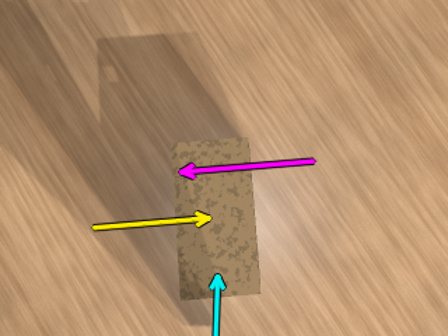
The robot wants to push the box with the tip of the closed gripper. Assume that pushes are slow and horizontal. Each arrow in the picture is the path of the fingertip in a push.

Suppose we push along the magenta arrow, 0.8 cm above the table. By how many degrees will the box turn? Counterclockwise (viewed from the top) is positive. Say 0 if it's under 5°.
54
